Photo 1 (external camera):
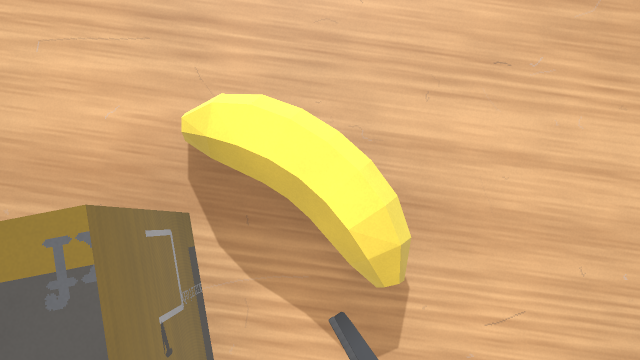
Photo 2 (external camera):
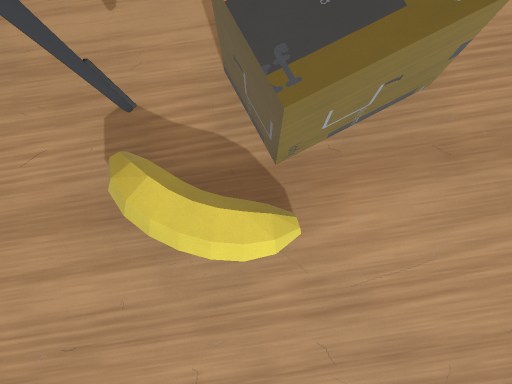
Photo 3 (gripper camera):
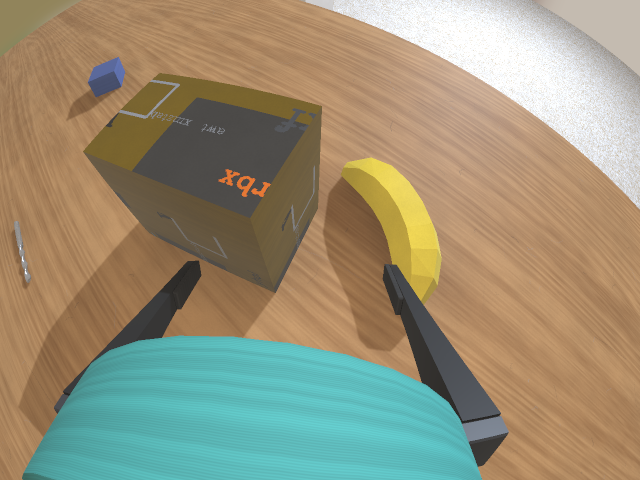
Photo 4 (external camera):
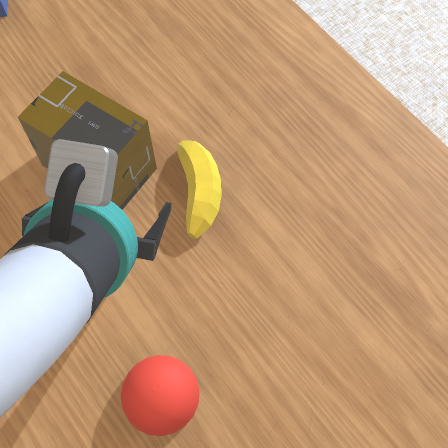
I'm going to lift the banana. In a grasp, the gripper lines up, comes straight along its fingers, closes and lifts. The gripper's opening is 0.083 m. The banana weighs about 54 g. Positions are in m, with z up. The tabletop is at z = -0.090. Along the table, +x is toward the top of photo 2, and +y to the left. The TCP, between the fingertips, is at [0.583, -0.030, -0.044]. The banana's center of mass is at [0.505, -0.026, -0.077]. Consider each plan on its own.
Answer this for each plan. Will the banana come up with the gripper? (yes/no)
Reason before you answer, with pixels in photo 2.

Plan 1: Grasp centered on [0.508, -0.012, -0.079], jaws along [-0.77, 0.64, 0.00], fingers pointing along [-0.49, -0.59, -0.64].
Open fingertips: [114, 270] and [220, 148]
Their height above the table: 0.011 m
Way in: clear.
The fingers overlap it by 0.026 m from their tips.
Width at the pads: 0.033 m
Once gripped, the pads press on it about 10° from head-on.
Weight: about 54 g
Center of mass: [193, 212]
The pads can hold that.
Answer: yes

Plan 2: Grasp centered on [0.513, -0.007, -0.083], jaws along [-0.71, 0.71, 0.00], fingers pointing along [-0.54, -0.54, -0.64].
Open fingertips: [102, 255] and [217, 146]
Their height above the table: 0.007 m
Way in: clear.
The fingers overlap it by 0.027 m from their tips.
Width at the pads: 0.031 m
Once gripped, the pads press on it about 10° from head-on.
Weight: about 54 g
Center of mass: [193, 212]
The pads can hold that.
Answer: yes
